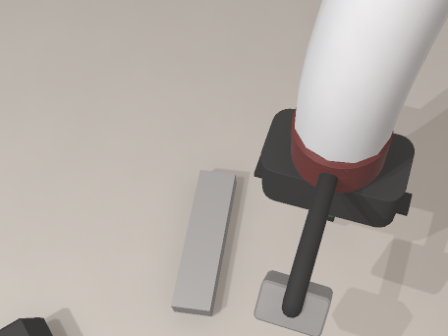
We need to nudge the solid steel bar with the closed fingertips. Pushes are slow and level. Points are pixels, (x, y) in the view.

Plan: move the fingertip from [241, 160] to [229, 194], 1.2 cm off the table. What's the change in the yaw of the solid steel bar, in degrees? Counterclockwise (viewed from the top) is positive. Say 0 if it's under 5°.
0
